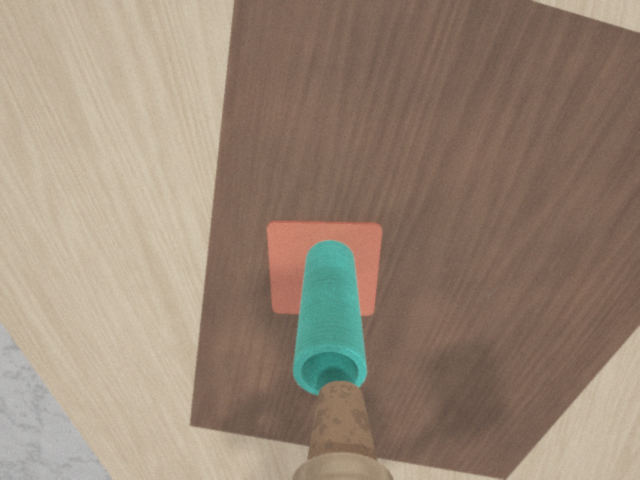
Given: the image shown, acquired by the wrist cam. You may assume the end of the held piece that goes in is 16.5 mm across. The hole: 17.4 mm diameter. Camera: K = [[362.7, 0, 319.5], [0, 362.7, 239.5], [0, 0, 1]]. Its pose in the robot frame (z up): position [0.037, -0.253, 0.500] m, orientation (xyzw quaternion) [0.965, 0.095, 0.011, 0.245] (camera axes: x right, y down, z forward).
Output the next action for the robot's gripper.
Tilt the held piece's rear end 3° further from the camera, pivoting on its leading end. Shift the held piece 3.0 mm to the left and 1.8 mm nearer to the camera. Then slide it straight in.
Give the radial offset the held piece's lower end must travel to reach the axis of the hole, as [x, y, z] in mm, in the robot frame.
[-3.4, 1.1, 0.0]
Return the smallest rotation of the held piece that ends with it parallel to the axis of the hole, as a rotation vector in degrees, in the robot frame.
[3, 1, 0]
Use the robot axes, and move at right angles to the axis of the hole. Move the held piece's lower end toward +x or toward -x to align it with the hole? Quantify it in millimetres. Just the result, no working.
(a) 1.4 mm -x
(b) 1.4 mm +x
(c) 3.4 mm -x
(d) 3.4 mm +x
c
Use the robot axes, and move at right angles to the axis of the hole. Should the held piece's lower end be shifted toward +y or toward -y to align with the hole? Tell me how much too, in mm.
1.1 mm +y
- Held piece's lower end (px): [340, 397]
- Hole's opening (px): [329, 373]
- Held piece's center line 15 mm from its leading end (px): [341, 446]
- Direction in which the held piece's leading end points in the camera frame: [0.03, -0.43, 0.90]
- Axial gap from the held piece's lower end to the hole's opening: 7.2 mm
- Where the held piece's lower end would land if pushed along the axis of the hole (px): [339, 377]
